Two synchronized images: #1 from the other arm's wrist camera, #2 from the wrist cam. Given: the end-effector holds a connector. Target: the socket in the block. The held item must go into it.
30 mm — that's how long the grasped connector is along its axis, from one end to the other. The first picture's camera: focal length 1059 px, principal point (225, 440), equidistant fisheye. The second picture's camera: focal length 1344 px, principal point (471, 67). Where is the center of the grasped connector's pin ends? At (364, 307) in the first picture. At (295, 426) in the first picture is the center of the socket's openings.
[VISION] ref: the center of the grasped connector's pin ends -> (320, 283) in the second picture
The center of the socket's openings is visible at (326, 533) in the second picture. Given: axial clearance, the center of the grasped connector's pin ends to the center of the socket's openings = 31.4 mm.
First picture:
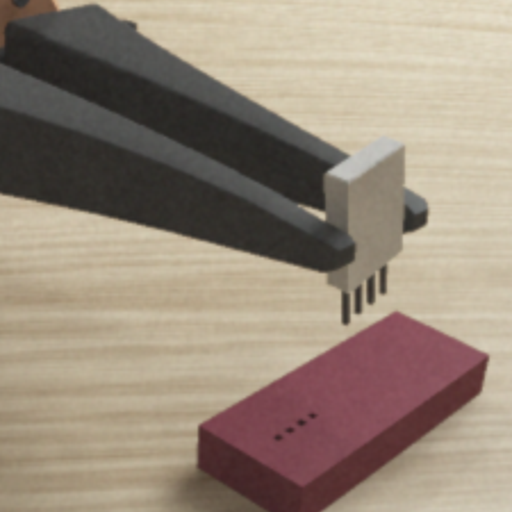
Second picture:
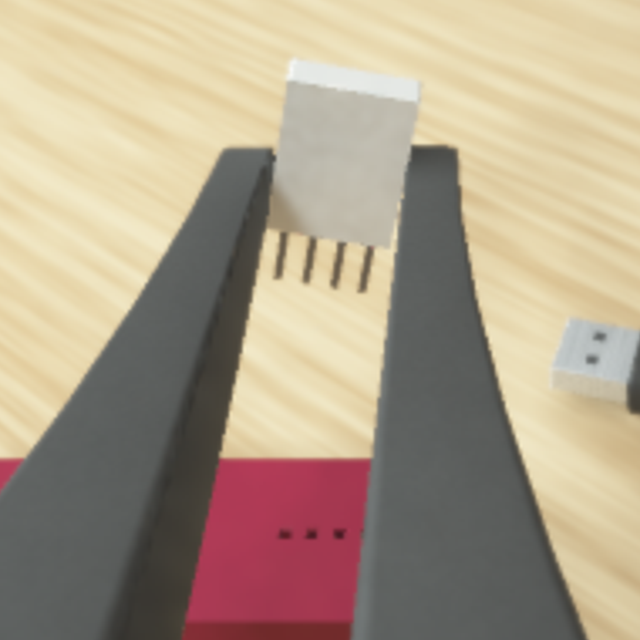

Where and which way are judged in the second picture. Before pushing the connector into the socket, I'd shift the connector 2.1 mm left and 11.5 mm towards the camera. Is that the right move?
Not yet. Tilt the connector's back end 12° left, pivoting on its tip. Then make that move, and slide it straight in.
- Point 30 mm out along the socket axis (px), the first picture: (311, 289)
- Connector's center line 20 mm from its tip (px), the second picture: (343, 151)
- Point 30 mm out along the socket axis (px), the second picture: (309, 357)
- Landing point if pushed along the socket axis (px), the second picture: (336, 464)
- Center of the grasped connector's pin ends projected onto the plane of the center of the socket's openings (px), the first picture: (343, 453)
